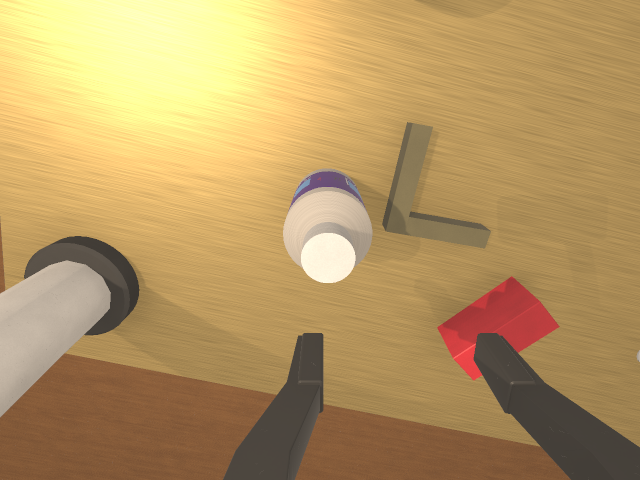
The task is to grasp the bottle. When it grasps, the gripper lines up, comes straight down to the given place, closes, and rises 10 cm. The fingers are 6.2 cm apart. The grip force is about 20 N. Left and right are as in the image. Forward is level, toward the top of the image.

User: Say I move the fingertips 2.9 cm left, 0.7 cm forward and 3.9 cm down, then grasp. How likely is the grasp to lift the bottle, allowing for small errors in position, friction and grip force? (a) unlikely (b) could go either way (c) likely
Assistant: a

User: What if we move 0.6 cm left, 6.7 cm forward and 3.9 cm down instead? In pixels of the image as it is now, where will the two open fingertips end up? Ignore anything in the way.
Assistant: (312, 167) and (450, 167)

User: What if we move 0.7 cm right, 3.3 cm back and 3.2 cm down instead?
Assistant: (336, 362) and (454, 362)

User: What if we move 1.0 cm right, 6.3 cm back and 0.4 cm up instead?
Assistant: (344, 467) and (480, 468)

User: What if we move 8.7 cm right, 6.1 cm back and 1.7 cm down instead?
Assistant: (494, 427) and (617, 428)
